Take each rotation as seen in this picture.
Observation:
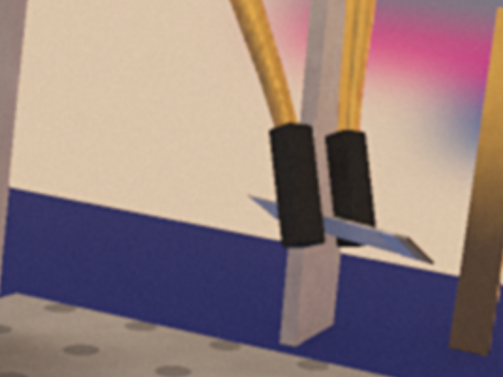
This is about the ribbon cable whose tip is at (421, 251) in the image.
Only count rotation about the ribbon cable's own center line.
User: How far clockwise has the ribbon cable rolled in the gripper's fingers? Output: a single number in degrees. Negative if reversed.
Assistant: 31
